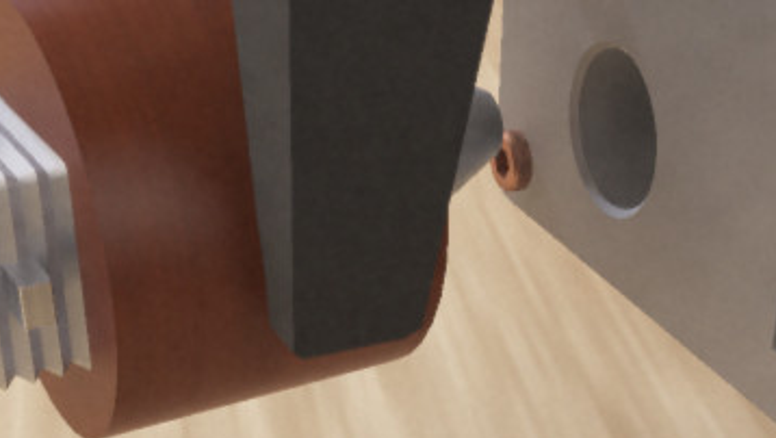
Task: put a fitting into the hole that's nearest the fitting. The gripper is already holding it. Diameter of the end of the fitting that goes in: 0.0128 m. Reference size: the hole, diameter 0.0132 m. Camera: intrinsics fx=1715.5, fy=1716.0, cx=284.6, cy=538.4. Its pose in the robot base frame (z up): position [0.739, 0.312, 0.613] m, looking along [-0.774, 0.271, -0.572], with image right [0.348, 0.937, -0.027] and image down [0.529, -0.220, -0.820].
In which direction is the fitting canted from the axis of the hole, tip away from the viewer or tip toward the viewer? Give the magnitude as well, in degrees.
4° away

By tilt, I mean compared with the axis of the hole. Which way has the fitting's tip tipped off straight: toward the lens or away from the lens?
Away from the lens, by 4°.

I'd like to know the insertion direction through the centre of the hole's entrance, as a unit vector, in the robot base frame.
[0.00, 1.00, 0.00]

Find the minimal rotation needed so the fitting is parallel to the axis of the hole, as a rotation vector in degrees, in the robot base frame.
[-1, 0, -5]

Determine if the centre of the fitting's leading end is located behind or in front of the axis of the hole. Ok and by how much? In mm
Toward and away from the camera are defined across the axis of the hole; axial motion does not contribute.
4.8 mm behind

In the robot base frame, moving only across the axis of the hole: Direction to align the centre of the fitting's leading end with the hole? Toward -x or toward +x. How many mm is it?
5.3 mm +x

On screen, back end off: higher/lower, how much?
Lower, 2°
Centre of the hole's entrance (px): (610, 131)
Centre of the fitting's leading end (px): (485, 123)
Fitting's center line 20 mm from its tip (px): (268, 171)
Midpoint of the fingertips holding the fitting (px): (254, 237)
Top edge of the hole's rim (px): (600, 49)
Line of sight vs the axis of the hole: 61°
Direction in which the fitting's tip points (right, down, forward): [0.91, -0.27, 0.33]
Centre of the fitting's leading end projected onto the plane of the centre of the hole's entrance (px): (580, 107)
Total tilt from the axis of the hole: 5°
